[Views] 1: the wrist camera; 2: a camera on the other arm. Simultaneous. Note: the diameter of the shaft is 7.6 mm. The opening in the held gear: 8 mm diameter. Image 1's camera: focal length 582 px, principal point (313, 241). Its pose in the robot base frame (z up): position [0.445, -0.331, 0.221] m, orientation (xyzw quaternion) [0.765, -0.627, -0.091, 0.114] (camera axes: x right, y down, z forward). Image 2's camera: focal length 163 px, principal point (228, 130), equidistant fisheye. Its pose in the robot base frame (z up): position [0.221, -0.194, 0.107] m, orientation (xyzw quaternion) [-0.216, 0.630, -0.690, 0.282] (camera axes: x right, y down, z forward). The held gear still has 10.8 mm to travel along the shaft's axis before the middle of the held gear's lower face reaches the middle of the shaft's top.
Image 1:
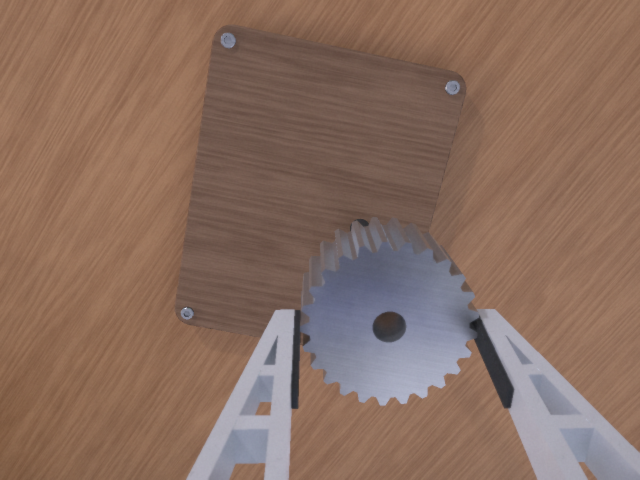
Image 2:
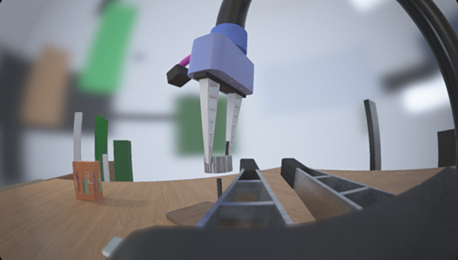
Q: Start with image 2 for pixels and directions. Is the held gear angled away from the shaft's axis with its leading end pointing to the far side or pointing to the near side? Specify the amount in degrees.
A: 0°
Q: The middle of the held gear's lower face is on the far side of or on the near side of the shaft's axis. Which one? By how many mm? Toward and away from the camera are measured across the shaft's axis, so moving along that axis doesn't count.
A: near side, 0.1 mm
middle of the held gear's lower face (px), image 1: (378, 291)
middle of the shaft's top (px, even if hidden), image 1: (374, 277)
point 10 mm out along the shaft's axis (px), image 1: (378, 290)
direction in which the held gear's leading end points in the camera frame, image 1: [0.00, -0.29, 0.96]
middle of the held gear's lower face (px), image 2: (218, 171)
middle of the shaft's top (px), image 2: (219, 178)
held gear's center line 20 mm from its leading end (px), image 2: (217, 157)
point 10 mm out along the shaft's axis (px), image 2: (218, 171)
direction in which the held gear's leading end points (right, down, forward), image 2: [0.06, 0.99, -0.11]
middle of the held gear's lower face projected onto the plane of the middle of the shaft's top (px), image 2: (218, 178)
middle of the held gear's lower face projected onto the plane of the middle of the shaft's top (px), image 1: (374, 277)
